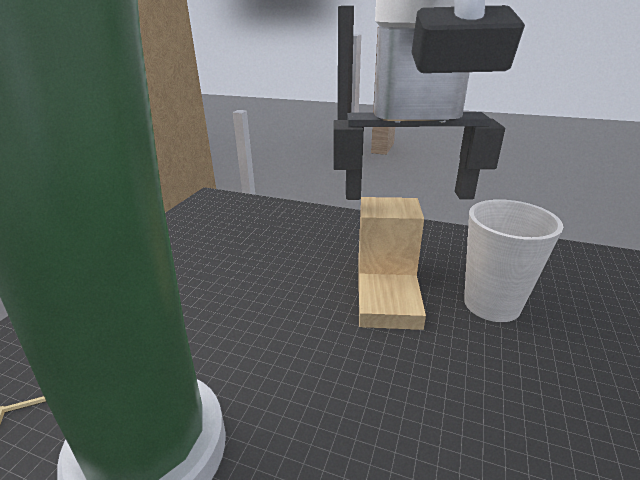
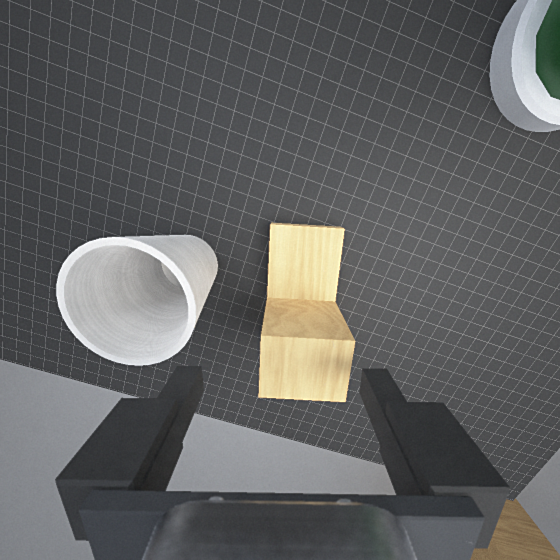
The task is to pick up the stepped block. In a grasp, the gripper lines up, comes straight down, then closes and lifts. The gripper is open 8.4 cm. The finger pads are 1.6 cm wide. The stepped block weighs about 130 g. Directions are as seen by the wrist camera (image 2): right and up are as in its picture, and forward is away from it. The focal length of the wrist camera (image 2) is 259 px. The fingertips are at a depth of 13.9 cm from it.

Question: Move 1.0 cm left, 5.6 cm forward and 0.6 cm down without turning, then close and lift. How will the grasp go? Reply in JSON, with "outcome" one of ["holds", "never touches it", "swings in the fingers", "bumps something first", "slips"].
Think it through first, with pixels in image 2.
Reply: Open fingertips: (212, 357) and (323, 358)
Their height above the table: 3.5 cm
Way in: a finger hits the stepped block at (347, 387).
Answer: {"outcome": "bumps something first"}

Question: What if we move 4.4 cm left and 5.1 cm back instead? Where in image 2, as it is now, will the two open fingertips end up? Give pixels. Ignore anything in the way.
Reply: (32, 432) and (277, 436)

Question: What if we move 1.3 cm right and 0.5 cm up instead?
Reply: (227, 367) and (384, 369)

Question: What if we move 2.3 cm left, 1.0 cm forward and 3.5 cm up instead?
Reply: (168, 309) and (314, 310)

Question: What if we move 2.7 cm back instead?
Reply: (184, 400) and (379, 403)
